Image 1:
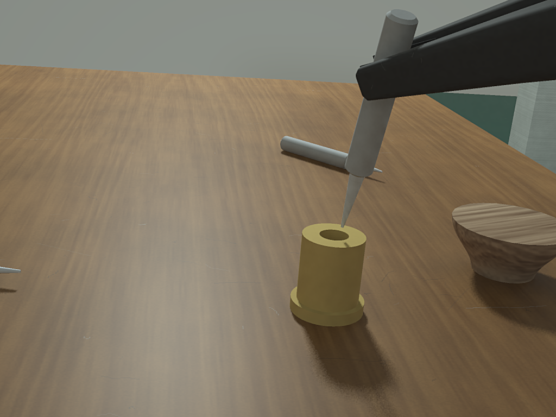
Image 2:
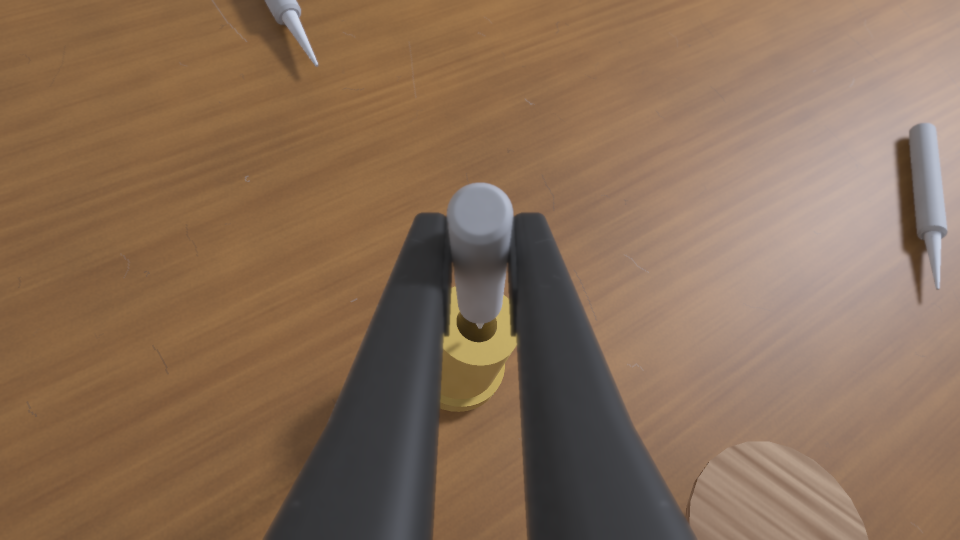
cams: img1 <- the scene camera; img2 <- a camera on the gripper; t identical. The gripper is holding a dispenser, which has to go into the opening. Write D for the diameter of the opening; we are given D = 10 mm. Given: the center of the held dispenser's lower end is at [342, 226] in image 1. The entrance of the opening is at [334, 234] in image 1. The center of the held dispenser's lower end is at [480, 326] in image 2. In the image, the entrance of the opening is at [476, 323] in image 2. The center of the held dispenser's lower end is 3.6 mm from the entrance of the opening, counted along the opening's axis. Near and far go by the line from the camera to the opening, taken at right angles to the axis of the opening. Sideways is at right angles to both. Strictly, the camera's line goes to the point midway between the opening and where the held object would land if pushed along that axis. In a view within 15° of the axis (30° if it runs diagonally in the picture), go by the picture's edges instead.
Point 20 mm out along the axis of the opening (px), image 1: [340, 177]
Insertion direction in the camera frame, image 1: [-0.07, 0.94, 0.34]
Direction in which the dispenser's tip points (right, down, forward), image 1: [-0.17, 0.79, 0.59]
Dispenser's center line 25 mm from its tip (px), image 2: [480, 299]
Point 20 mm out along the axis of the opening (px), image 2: [496, 283]
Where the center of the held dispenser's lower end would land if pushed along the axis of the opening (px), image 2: [476, 332]
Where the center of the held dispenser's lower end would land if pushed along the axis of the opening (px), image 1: [341, 236]

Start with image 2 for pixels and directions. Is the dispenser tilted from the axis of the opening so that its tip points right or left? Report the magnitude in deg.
Right, 6°

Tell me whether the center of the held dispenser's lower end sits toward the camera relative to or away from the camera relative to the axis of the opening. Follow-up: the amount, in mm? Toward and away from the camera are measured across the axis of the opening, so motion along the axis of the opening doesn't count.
Toward, 2.3 mm

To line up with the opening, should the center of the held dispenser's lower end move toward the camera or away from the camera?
Away

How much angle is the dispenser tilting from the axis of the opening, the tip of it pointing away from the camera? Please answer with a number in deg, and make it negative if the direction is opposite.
17

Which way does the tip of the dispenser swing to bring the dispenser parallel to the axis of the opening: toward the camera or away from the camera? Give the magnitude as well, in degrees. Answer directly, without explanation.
Toward, 17°
